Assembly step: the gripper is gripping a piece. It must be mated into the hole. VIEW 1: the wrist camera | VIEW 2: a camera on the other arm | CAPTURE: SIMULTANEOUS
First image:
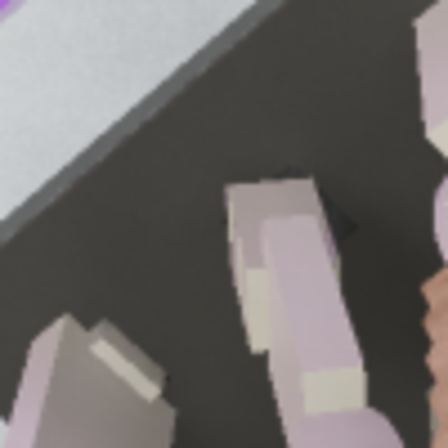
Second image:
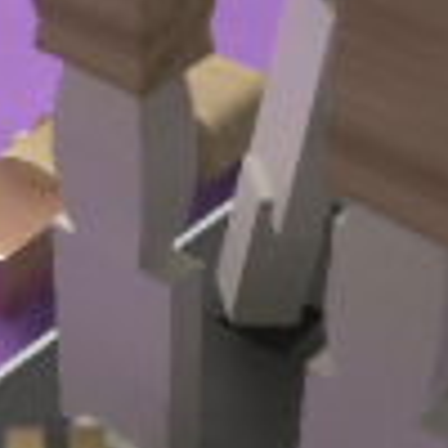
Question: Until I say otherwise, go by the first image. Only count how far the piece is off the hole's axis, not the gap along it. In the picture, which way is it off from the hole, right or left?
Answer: left

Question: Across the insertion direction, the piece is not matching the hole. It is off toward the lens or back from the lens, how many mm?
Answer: Toward the lens, 1.5 mm.

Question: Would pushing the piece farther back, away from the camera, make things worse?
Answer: No

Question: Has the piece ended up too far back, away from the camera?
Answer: No

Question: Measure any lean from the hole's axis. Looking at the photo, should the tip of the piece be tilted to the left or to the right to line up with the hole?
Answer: To the right.
